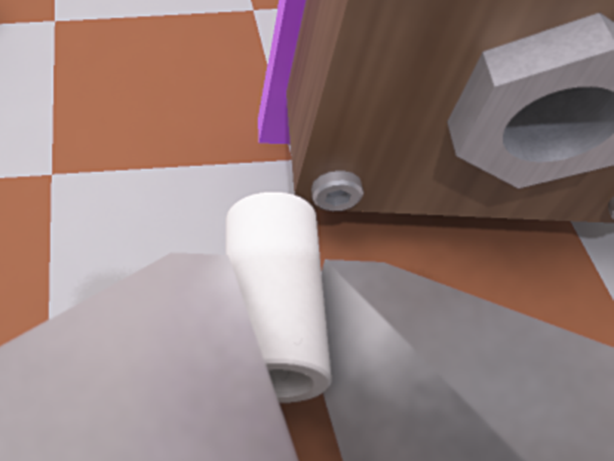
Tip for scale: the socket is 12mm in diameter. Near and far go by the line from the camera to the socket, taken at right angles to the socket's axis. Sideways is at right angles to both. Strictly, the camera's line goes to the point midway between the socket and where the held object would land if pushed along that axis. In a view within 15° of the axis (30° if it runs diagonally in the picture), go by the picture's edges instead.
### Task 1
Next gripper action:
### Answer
Move the held insert 34.3 mm right and 4.2 mm towards the camera. Then slide it straight in.
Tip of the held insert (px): (270, 220)
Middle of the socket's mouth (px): (562, 126)
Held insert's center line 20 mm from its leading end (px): (276, 358)
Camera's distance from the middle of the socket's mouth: 8.8 cm
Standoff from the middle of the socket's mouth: 2.0 mm
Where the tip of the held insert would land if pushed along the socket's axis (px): (269, 208)
